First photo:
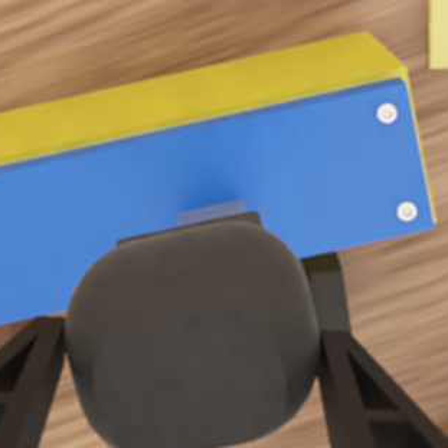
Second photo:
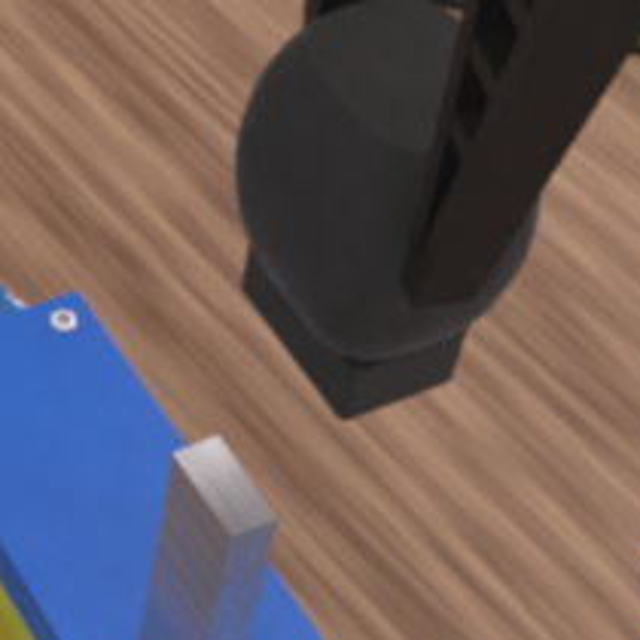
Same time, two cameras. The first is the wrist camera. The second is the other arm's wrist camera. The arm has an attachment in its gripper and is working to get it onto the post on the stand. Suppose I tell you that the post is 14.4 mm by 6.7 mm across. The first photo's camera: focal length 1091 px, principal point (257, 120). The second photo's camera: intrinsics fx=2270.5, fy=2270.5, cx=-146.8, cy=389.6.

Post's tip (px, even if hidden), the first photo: (212, 291)
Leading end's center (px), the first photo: (197, 270)
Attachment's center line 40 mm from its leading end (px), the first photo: (190, 379)
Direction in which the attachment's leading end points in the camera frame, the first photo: [-0.03, -0.20, 0.98]
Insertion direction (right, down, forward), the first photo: [-0.03, -0.20, 0.98]
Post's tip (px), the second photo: (224, 485)
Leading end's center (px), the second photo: (344, 332)
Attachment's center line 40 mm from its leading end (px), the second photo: (408, 83)
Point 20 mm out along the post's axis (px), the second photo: (246, 384)
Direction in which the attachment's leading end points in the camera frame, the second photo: [0.00, 0.63, 0.78]
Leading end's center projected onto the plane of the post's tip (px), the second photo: (312, 454)
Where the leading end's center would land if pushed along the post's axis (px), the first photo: (199, 226)

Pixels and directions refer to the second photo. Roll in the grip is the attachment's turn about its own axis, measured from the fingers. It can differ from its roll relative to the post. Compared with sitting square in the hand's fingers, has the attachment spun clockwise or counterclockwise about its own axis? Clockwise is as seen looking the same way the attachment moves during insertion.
Counterclockwise

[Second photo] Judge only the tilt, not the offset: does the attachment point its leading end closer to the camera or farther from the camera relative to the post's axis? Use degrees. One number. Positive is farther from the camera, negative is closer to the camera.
0

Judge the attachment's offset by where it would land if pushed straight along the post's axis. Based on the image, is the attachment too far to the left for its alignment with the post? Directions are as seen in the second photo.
No

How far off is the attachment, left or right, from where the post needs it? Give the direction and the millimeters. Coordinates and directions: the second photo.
10 mm right

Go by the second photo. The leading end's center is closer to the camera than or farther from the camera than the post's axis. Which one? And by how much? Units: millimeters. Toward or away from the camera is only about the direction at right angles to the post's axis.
Farther, 8 mm

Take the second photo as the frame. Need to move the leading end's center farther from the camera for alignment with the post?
No
